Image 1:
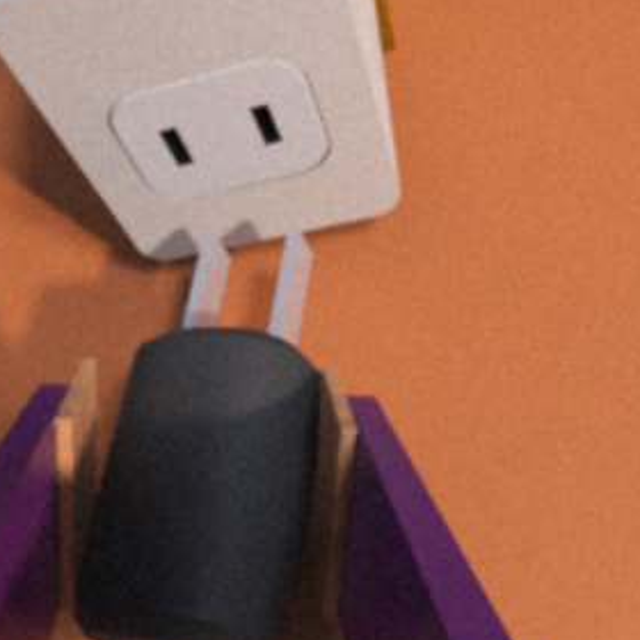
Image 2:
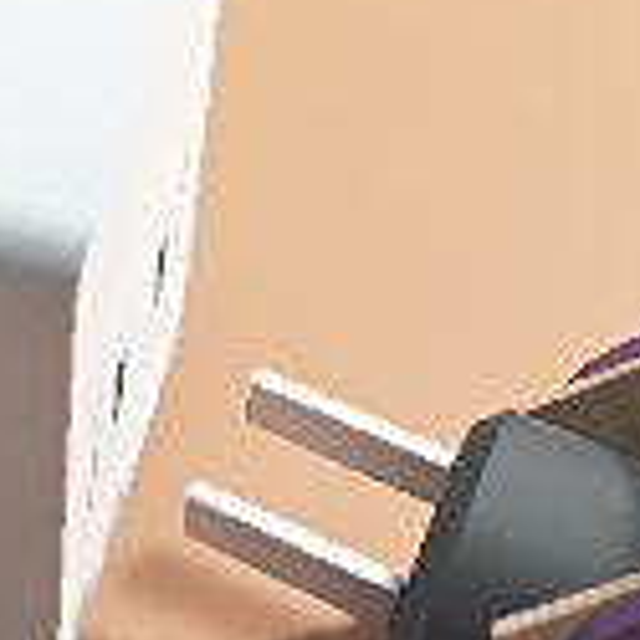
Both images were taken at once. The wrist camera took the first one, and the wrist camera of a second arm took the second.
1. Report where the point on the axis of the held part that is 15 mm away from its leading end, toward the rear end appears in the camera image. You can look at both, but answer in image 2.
[381, 522]
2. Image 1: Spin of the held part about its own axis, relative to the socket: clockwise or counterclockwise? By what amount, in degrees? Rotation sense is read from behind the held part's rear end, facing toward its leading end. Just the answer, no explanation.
3 deg counterclockwise
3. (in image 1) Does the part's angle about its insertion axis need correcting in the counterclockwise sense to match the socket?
No.
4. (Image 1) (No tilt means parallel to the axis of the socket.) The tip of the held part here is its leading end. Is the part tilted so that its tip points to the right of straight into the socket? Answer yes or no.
yes
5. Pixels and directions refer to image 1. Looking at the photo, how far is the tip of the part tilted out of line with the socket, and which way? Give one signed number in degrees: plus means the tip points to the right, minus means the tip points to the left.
11°
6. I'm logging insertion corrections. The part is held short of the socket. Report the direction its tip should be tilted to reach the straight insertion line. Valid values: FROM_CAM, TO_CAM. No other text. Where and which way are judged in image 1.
FROM_CAM
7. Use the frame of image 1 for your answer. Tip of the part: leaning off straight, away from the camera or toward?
Toward
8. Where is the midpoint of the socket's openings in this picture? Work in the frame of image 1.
[221, 136]
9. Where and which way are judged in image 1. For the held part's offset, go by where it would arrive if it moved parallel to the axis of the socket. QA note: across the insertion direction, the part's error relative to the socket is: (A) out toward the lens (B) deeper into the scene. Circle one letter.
B
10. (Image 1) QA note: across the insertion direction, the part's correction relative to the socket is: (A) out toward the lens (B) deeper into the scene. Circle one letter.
A
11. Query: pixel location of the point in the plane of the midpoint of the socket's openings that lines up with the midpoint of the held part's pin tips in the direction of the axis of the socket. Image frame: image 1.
[257, 200]
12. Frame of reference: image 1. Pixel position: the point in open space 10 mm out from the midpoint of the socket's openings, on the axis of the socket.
[221, 194]
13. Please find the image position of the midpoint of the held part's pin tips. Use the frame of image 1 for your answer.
[258, 242]
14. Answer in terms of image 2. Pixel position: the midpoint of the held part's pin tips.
[218, 448]
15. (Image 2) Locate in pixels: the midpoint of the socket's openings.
[140, 326]
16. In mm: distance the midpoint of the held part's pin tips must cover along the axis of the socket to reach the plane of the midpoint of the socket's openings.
7.7 mm
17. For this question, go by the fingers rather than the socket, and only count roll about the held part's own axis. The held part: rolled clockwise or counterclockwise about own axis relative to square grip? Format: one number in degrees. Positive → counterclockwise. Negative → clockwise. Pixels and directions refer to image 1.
24
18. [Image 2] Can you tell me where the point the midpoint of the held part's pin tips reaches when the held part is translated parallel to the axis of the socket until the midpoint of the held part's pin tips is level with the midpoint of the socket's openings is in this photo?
[132, 425]
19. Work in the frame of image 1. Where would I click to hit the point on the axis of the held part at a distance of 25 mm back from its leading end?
[225, 401]
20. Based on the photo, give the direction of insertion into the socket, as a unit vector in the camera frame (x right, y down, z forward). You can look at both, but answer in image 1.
[-0.01, -0.86, 0.52]
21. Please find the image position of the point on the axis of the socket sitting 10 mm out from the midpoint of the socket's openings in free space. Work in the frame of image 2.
[261, 356]
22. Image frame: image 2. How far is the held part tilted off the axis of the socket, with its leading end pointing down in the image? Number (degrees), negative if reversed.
-10
